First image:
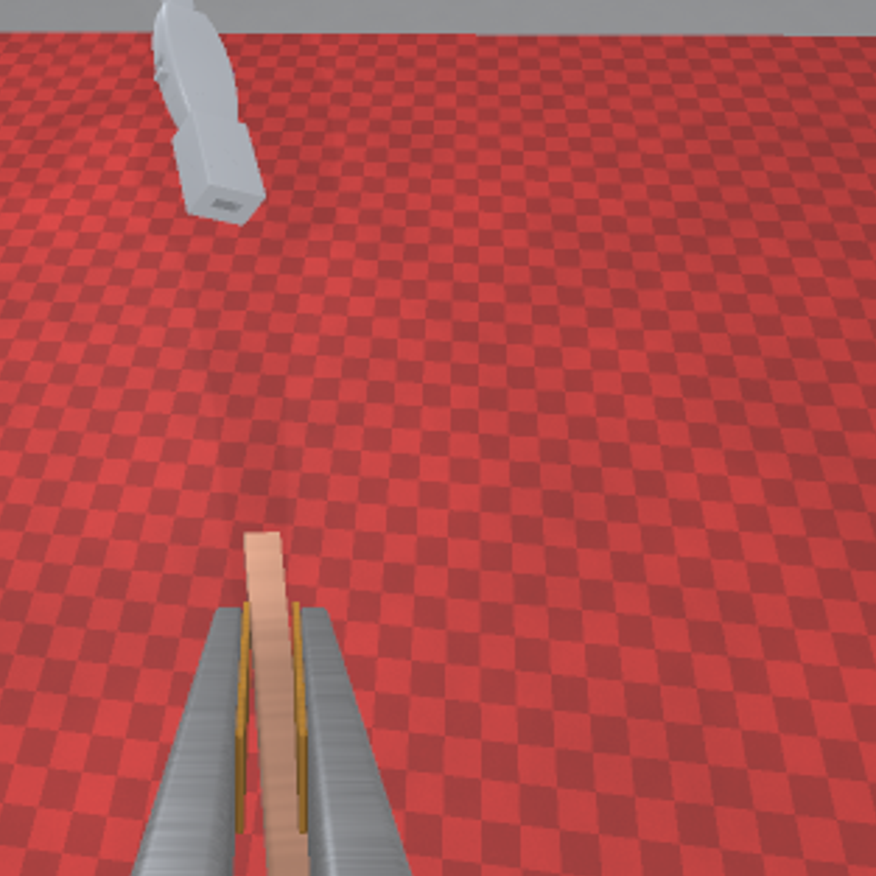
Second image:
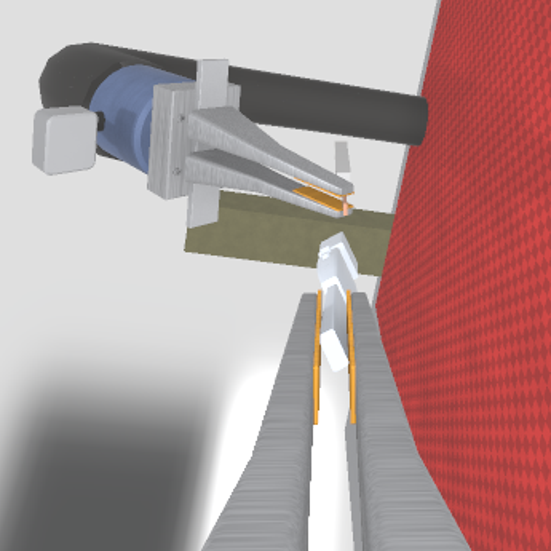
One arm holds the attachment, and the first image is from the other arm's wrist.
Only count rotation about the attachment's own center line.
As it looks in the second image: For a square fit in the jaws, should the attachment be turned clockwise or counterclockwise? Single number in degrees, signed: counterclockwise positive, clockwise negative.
-26
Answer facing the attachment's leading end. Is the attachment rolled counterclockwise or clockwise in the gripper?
Clockwise
